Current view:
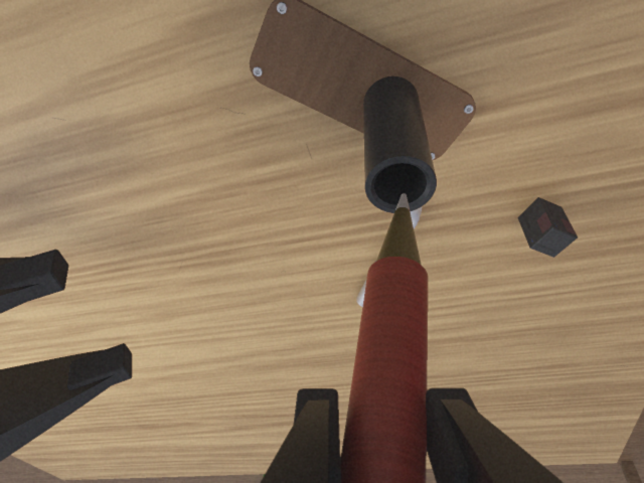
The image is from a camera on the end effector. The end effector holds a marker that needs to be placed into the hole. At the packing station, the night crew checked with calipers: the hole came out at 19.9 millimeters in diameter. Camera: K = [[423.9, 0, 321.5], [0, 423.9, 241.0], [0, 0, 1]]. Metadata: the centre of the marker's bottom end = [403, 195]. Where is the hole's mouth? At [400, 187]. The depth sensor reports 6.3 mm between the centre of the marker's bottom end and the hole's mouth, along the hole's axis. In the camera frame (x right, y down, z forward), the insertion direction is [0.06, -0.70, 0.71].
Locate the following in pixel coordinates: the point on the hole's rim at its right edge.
[427, 183]
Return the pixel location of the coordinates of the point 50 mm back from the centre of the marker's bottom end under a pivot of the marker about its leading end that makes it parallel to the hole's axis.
[416, 303]
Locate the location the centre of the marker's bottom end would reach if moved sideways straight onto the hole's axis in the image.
[401, 197]
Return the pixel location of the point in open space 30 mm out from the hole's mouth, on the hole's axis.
[406, 241]
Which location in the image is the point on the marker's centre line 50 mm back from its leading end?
[395, 302]
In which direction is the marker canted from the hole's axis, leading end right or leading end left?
right
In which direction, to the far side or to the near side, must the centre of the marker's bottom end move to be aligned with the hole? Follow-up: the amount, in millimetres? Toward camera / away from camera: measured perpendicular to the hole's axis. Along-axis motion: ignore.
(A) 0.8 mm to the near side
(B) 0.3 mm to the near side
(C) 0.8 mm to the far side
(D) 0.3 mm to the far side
C
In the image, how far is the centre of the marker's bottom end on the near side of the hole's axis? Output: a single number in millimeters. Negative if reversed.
0.8
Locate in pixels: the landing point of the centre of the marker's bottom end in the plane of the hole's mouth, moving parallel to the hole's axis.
[402, 185]
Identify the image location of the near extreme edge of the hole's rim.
[397, 165]
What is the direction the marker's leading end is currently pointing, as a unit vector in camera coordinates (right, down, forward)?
[0.18, -0.69, 0.70]
